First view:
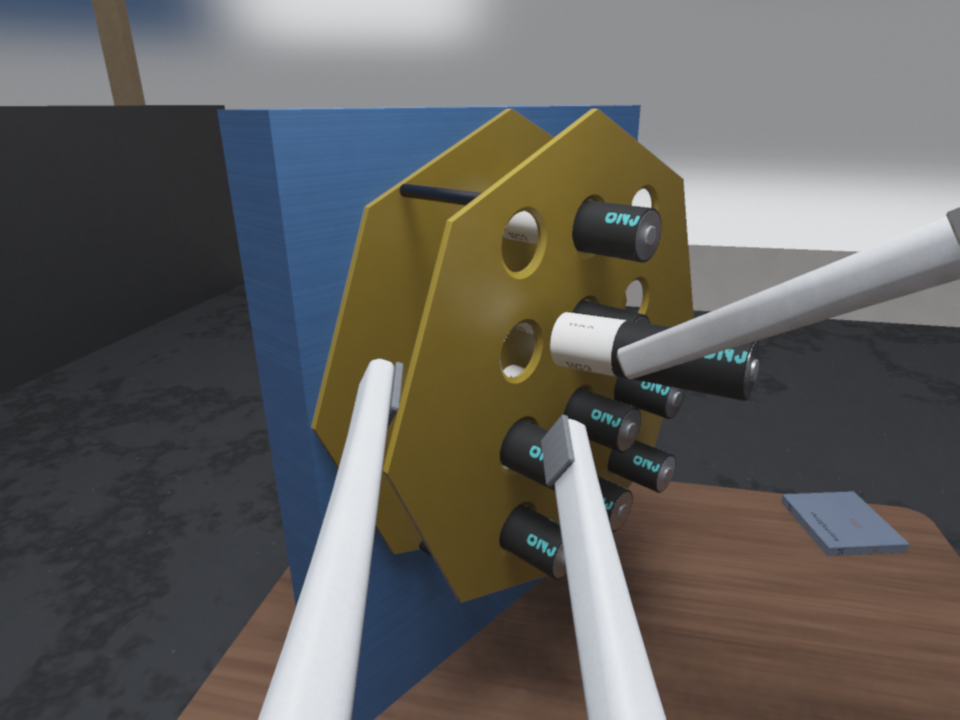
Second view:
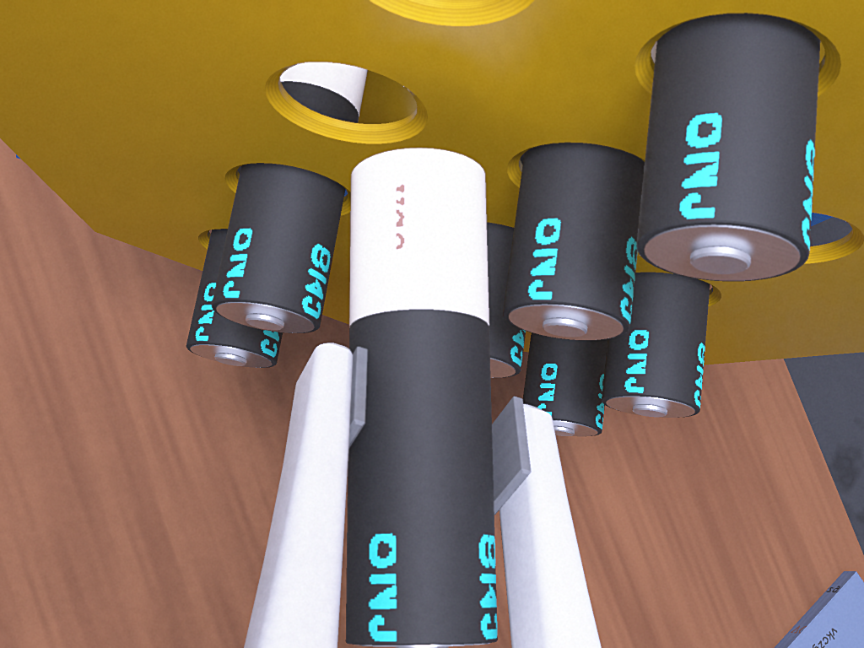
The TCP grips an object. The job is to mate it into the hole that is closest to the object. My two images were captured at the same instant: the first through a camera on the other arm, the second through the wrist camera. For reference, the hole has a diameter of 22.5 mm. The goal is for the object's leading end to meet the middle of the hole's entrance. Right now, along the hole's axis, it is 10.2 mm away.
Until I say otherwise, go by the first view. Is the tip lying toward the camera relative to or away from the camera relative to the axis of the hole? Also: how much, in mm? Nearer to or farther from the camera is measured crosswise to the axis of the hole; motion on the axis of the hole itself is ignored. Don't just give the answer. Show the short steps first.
The first view: tip at (562, 339), hole at (522, 351)
The second view: tip at (418, 175), hole at (346, 106)
Let g be the gap along the axis, d the offset away from the first view's camera, and s the offset downward in the first view
s ≈ -9.3 mm
In the first view it looks 13.5 mm out along the axis: 0.81 g + 0.59 d + 0.01 s = 13.5
In the second view it looks 13.0 mm across the axis (right is positive): 0.81 d - 0.59 s = 13.0
Solving: g = 10.0 mm, d = 9.3 mm
So: Away, 9.3 mm

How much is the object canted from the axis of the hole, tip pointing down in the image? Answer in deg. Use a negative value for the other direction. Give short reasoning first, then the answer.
Tip at (562, 339)
50 mm back along its center line: (690, 360)
If it were straight, that would be at (681, 374)
The difference has a component of 16.8 px up in the image
At about 2.92 px/mm, that's 16.8 / 2.92 = 5.8 mm
Its tail end leans asin(5.8 / 50) = 7° that way, so its tip points down in the image
So: 7

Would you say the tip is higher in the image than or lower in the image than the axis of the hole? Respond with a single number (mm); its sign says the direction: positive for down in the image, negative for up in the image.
-9.3

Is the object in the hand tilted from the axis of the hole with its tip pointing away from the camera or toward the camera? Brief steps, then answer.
Tip at (562, 339)
50 mm back along its center line: (690, 360)
If it were straight, that would be at (681, 374)
The difference has a component of 6.2 px away from the camera
At about 1.14 px/mm, that's 6.2 / 1.14 = 5.4 mm
Its tail end leans asin(5.4 / 50) = 6° that way, so its tip points toward the camera
So: Toward
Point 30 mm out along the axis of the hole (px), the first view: (586, 372)
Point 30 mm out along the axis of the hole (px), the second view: (313, 282)
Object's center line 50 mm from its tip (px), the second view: (420, 497)
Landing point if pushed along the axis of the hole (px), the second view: (427, 117)
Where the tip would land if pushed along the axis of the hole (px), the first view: (542, 333)

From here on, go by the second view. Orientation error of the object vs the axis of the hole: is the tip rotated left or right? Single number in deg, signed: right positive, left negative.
-9

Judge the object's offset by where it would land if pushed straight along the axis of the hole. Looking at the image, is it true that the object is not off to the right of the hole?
No
